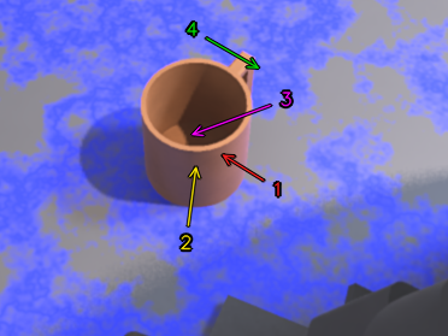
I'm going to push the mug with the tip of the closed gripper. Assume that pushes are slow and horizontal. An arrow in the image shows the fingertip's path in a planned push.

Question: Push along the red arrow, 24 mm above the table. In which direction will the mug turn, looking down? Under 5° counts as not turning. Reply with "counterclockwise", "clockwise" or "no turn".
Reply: no turn
